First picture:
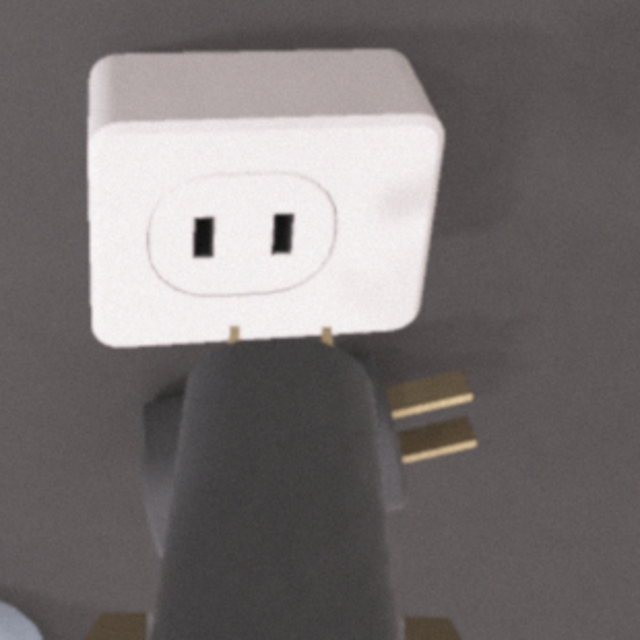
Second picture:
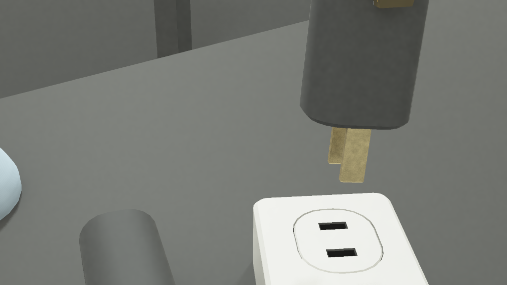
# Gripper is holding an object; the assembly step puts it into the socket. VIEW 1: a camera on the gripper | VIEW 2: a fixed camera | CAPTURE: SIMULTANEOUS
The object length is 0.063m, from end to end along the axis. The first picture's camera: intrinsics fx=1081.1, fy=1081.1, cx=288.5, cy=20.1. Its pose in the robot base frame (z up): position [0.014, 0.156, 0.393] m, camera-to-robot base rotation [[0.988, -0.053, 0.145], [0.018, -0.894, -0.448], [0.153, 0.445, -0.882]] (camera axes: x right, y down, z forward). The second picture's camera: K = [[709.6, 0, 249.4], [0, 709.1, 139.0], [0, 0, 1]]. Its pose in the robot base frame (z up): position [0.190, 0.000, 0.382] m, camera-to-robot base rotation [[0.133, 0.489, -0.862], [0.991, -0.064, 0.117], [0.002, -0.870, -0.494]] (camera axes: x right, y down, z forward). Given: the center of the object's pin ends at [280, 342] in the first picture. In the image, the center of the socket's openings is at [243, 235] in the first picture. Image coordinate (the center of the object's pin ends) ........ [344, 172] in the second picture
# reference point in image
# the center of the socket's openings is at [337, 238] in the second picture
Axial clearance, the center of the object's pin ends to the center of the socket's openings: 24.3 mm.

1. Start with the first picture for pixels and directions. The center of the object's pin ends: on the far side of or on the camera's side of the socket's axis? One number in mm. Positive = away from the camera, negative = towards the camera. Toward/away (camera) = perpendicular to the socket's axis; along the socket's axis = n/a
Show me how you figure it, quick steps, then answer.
The first picture: tip at [280, 342], socket at [243, 235]
The second picture: tip at [344, 172], socket at [337, 238]
Let g be the gap along the axis, d the offset away from the first picture's camera, and s the offset to the right in the first picture
s ≈ 2.3 mm
In the first picture it looks 15.4 mm out along the axis: 0.62 g + 0.78 d - 0.01 s = 15.4
In the second picture it looks 18.0 mm out along the axis: 0.8 g - 0.26 d - 0.55 s = 18.0
Solving: g = 24.2 mm, d = 0.5 mm
Answer: 0.5

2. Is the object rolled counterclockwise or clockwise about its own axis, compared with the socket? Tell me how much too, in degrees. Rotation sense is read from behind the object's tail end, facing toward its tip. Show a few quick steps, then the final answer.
Across its tip, its midline runs from [229, 342] to [331, 343]
Matched to the socket, that would run from [229, 340] to [331, 345]
So it's rolled about 2° counterclockwise
Answer: 2° counterclockwise

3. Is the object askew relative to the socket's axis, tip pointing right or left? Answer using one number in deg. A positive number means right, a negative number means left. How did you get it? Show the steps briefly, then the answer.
Tip at [280, 342]
30 mm back along its center line: [277, 508]
If it were straight, that would be at [318, 526]
The difference has a component of 36.5 px left
At about 8.74 px/mm, that's 36.5 / 8.74 = 4.2 mm
Its tail end leans asin(4.2 / 30) = 8° that way, so its tip points right
Answer: 8

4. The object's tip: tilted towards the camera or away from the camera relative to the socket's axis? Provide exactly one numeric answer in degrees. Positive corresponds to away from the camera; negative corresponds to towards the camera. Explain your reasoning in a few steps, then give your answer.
If it were straight, the object would be seen about 44° from end-on
It's seen about 37° from end-on
Its tail end leans 44 - 37 = 7° towards the camera, so its tip points away from the camera
Answer: 7
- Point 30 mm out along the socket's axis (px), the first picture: [269, 373]
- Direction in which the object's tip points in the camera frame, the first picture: [0.00, -0.35, 0.94]
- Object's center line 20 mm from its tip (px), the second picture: [354, 101]
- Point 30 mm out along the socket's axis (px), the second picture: [344, 149]
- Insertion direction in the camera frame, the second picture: [0.00, 0.87, 0.49]
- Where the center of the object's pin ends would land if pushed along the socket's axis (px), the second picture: [338, 243]
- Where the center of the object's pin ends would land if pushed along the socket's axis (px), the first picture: [258, 235]
